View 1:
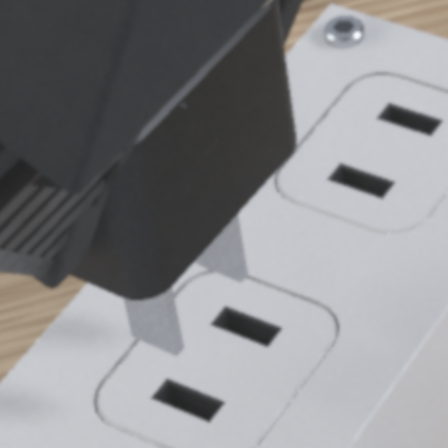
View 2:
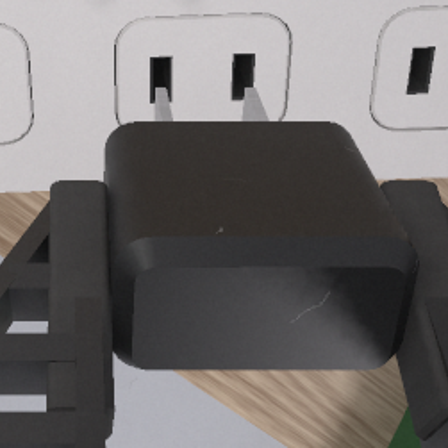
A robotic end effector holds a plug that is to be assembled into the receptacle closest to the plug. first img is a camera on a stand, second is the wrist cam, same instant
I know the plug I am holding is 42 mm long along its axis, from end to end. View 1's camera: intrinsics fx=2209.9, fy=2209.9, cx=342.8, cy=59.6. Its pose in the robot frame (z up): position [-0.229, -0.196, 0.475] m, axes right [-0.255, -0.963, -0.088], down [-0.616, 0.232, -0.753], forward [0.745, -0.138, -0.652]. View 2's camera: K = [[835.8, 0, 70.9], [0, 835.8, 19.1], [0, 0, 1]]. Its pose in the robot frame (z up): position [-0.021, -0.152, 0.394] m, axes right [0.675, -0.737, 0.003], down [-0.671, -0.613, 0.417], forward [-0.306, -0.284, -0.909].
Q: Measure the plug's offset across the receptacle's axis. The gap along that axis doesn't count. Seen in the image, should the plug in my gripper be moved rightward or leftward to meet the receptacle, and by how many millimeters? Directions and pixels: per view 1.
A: Rightward, 1.8 mm

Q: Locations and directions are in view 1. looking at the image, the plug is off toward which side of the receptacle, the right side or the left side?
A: the left side
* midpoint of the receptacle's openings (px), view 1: [217, 362]
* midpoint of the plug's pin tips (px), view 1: [191, 307]
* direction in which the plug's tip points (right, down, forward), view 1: [0.09, 0.75, 0.65]
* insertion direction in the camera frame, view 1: [0.09, 0.75, 0.65]
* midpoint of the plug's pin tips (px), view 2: [203, 105]
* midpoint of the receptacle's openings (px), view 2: [202, 78]
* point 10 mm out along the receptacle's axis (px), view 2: [212, 112]
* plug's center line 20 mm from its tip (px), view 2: [227, 188]
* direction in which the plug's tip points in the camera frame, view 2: [0.00, -0.42, 0.91]
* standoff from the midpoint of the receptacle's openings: 10.2 mm
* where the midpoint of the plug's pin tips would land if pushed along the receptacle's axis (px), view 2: [194, 71]
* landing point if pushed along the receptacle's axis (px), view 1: [202, 366]
